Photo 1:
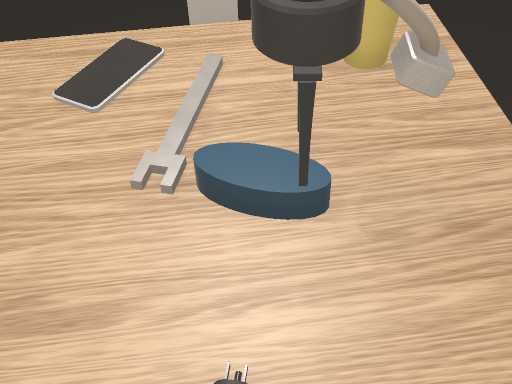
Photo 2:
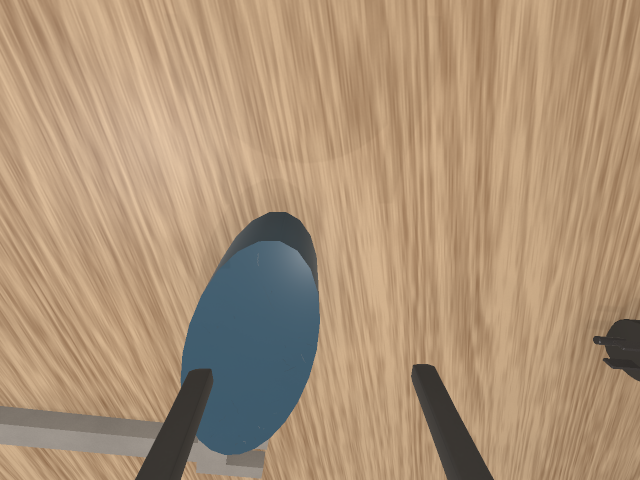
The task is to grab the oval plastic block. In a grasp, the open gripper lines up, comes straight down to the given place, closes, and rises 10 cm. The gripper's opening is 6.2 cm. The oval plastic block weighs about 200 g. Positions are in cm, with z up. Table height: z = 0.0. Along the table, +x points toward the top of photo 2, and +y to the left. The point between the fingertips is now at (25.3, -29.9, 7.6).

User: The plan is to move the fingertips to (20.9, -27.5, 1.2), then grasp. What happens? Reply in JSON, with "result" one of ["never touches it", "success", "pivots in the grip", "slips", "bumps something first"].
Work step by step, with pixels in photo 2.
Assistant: Open fingertips: (212, 344) and (326, 342)
Their height above the table: 1.2 cm
Way in: a finger hits the oval plastic block at (188, 374).
Answer: {"result": "bumps something first"}

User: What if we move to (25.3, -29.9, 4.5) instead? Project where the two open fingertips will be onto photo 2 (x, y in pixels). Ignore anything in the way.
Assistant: (234, 314) and (389, 311)

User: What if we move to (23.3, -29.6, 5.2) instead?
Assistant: (227, 366) and (381, 363)

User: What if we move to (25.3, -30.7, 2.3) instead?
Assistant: (263, 284) and (397, 282)
